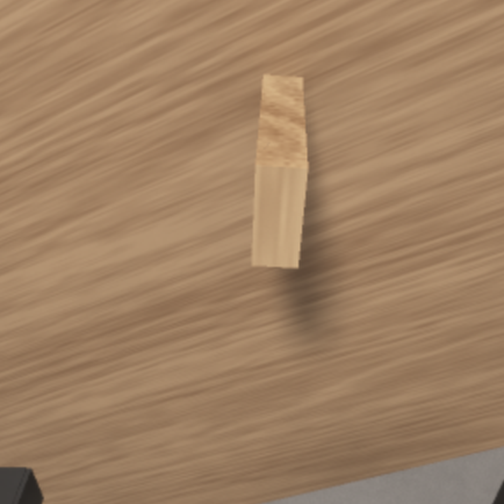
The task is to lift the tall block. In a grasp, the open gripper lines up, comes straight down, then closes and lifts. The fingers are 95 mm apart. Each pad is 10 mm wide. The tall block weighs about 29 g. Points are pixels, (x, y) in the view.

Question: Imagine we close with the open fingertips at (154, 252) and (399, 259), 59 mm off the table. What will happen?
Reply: The fingers miss it, and close on air.
